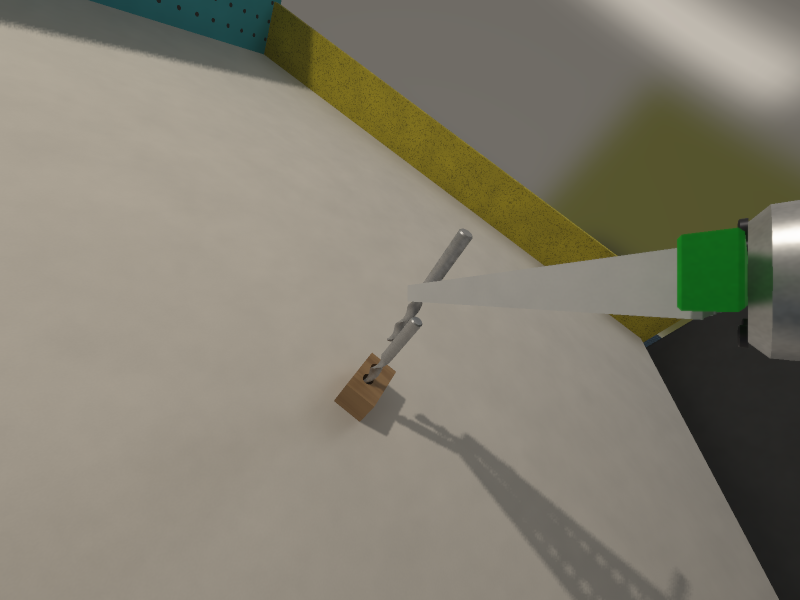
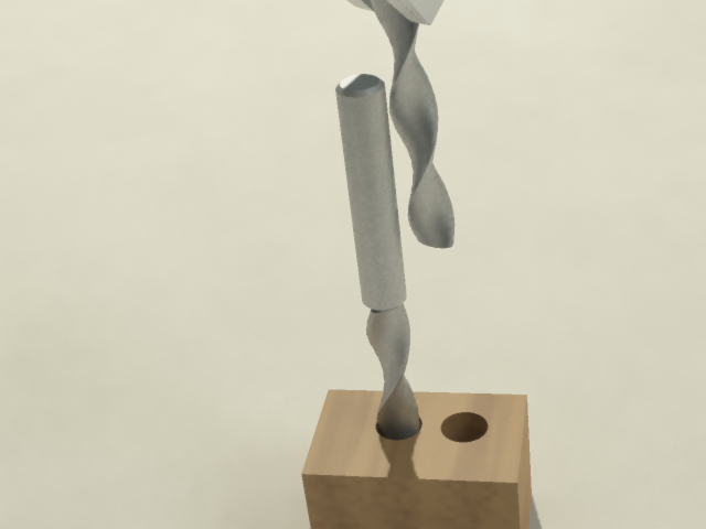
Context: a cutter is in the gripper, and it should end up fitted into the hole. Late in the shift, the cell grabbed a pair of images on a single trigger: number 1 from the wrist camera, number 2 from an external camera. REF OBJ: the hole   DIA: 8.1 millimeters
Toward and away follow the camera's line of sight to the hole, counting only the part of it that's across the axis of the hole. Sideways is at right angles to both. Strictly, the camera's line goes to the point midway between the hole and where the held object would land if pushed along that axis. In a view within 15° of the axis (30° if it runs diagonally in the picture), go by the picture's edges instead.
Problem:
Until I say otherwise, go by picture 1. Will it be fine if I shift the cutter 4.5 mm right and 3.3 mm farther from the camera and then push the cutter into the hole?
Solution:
Not yet. Swing the cutter's rear end 3° right and 4° farther from the camera, pivoting on its bottom. Then make that move, and guide it straight in.
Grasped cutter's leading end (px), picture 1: (391, 339)
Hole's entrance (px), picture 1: (375, 368)
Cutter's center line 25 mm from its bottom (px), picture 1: (408, 314)
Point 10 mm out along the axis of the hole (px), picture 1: (382, 361)
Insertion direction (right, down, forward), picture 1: [-0.49, 0.66, 0.58]
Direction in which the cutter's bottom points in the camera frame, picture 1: [-0.42, 0.65, 0.63]
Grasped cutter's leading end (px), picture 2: (435, 241)
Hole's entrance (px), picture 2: (464, 427)
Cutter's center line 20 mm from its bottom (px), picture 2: (416, 127)
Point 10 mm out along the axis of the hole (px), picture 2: (460, 380)
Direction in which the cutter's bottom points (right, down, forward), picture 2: [0.17, 0.87, 0.47]
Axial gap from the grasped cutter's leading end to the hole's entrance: 34.4 mm
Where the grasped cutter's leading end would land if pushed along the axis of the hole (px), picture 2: (449, 409)
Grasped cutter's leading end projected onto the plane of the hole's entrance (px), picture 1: (368, 367)
